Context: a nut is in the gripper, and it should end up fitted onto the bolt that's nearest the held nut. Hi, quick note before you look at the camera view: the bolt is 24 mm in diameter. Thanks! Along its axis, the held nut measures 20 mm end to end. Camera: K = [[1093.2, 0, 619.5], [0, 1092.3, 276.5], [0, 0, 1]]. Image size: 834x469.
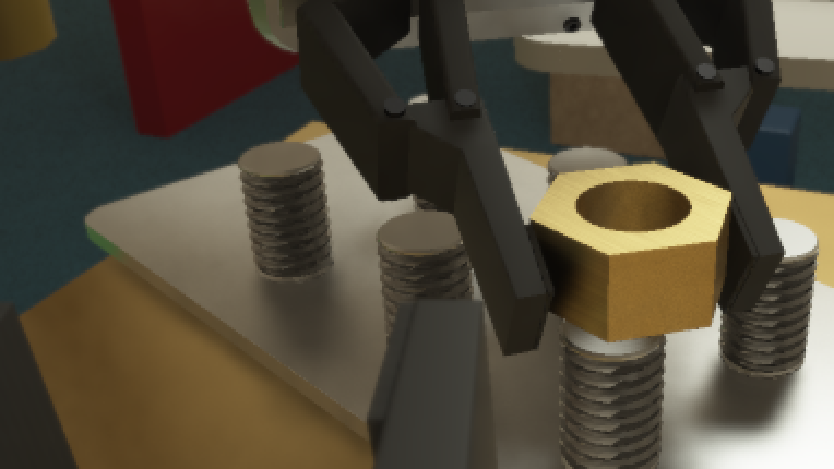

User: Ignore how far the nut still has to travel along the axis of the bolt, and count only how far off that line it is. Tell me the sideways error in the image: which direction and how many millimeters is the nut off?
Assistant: Right, 4 mm
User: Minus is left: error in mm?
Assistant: 4 mm
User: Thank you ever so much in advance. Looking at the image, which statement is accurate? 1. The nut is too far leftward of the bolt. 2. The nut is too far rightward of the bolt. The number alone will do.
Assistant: 2
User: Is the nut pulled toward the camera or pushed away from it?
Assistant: pushed
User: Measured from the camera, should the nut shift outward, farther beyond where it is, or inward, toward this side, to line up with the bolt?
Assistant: Inward
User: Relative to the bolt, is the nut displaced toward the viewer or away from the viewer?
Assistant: Away from the viewer
